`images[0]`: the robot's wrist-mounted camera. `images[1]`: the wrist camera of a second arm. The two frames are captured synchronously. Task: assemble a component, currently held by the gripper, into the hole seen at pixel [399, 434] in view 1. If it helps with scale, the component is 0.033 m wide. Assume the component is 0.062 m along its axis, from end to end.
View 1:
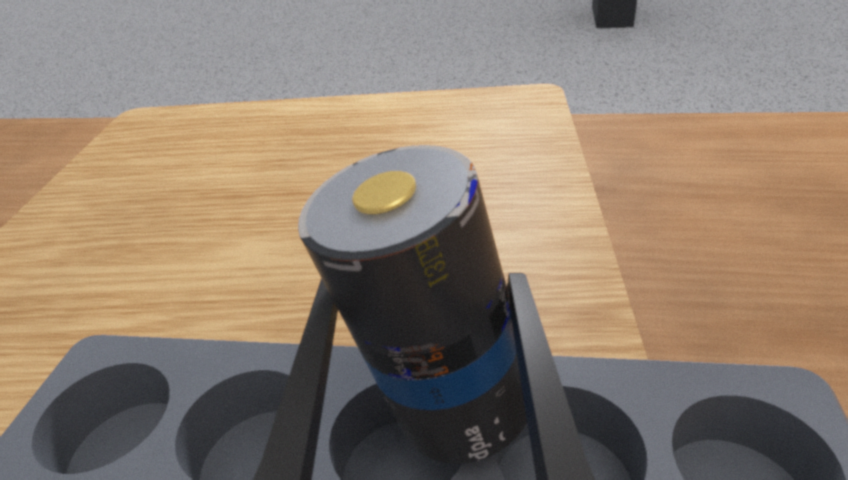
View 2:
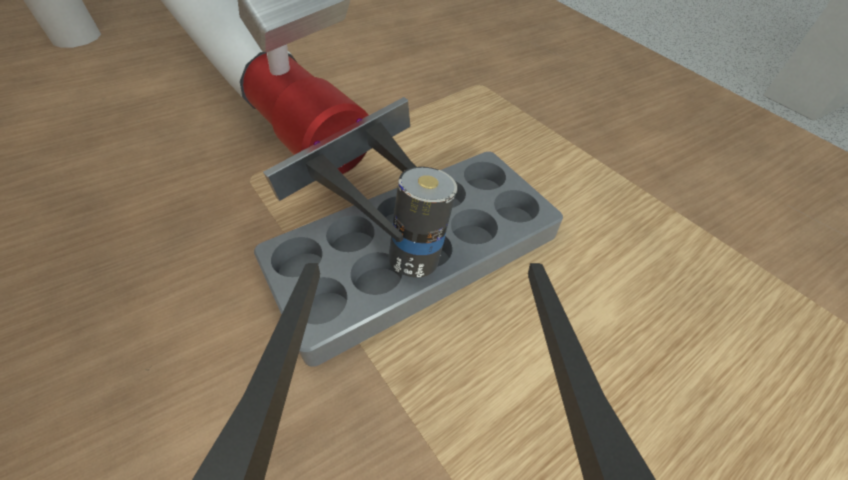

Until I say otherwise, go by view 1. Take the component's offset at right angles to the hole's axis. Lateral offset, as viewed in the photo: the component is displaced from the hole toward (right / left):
Right
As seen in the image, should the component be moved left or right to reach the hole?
Left
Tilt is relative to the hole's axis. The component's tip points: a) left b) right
b
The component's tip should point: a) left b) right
a
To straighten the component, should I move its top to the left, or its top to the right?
Top to the right
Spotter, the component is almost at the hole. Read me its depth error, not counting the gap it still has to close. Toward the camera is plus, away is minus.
-2.8 mm
